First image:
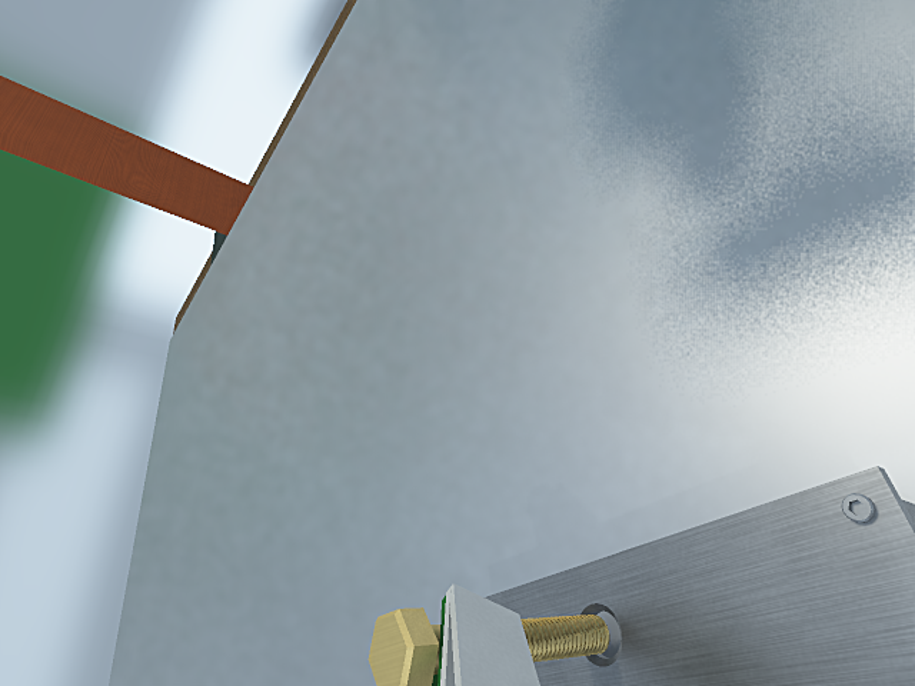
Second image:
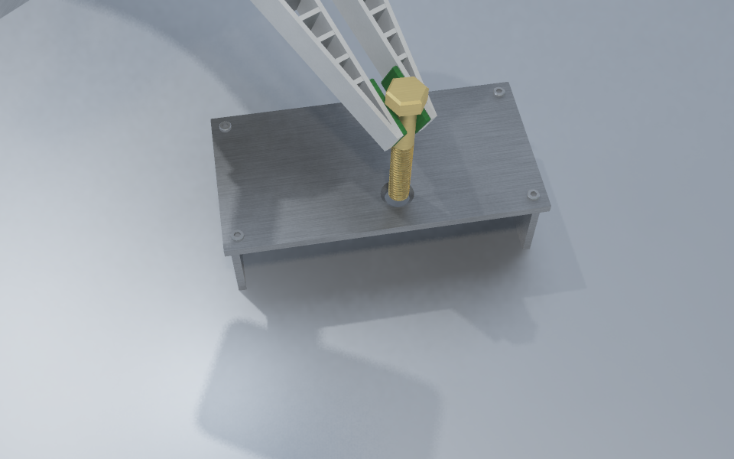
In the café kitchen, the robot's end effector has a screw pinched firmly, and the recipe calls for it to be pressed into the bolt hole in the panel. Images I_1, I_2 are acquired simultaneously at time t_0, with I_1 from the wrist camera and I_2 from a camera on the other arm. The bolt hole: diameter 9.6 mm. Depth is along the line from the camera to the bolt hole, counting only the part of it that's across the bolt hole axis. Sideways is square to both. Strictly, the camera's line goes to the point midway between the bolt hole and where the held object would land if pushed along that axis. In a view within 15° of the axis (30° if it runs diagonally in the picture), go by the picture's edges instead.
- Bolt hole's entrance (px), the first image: [598, 634]
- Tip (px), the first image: [596, 633]
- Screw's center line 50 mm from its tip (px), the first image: [408, 651]
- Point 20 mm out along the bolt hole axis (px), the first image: [536, 636]
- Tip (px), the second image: [398, 193]
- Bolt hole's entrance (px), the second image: [397, 193]
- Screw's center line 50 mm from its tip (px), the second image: [406, 98]
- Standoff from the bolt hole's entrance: 0.3 mm
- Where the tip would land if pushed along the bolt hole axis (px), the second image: [398, 193]
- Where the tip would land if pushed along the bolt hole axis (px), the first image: [597, 633]
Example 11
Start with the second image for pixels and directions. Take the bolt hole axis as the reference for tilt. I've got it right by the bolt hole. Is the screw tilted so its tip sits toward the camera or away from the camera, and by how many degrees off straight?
Tip toward the camera, 2°
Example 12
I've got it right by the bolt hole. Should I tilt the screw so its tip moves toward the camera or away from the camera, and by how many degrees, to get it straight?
Tip away from the camera, 2°
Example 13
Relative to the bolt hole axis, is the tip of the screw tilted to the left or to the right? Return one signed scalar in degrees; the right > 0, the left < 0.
-1
